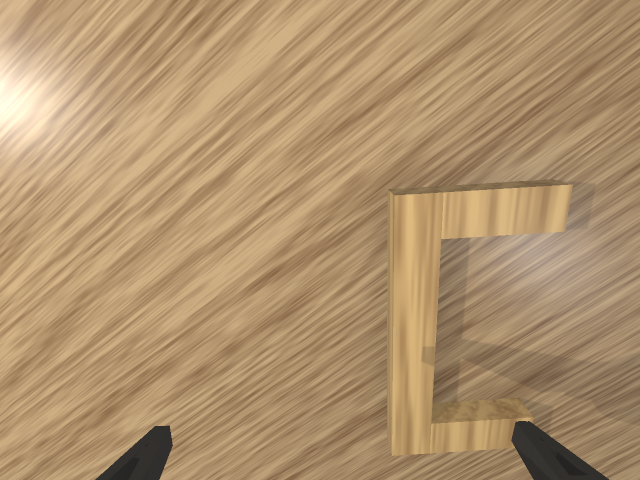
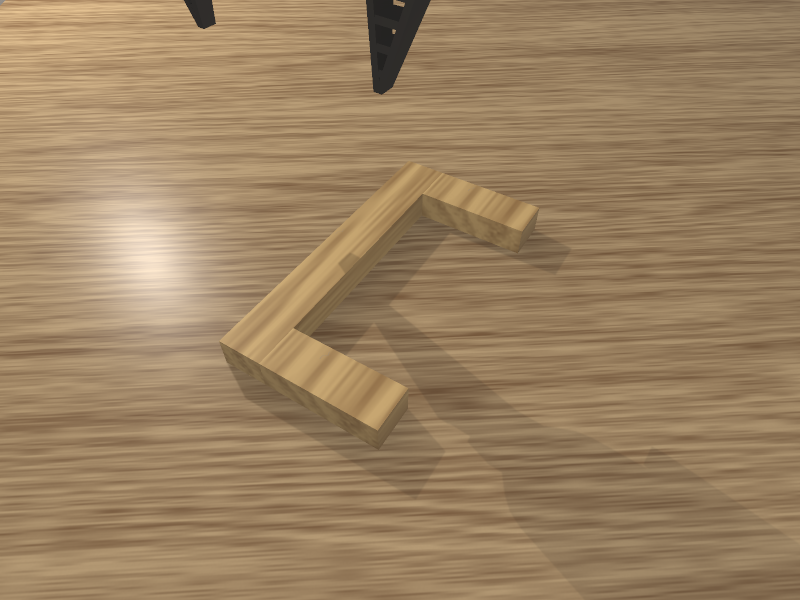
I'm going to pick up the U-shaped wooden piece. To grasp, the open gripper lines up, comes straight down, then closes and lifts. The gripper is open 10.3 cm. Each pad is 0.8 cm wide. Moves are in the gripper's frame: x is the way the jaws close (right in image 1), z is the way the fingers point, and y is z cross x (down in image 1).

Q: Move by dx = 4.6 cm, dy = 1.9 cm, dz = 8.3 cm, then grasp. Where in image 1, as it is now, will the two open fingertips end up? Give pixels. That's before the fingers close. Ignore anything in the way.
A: (318, 332) and (507, 331)

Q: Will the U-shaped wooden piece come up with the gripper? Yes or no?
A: Yes
